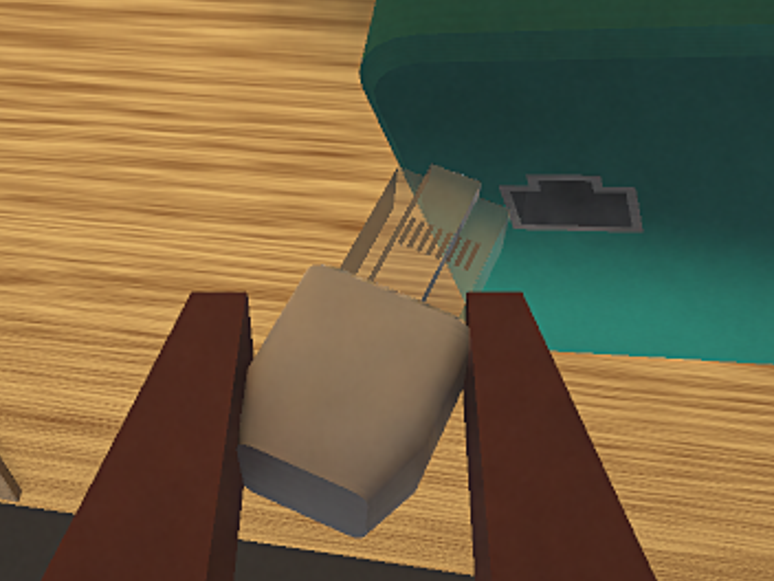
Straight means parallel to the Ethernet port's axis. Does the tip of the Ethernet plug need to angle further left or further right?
Further left

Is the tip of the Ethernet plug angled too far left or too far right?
Too far right

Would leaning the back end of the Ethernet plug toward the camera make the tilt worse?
Yes

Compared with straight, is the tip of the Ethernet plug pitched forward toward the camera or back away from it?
The tip is pitched back away from the camera.

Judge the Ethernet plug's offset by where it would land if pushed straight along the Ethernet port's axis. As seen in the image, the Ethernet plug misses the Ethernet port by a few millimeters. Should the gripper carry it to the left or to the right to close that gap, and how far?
To the right, 12 mm

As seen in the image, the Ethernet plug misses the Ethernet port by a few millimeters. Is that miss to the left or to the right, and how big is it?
To the left, 12 mm

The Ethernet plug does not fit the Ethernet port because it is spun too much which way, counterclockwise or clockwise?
clockwise

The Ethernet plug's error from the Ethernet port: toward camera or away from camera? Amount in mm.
Toward camera, 11 mm.
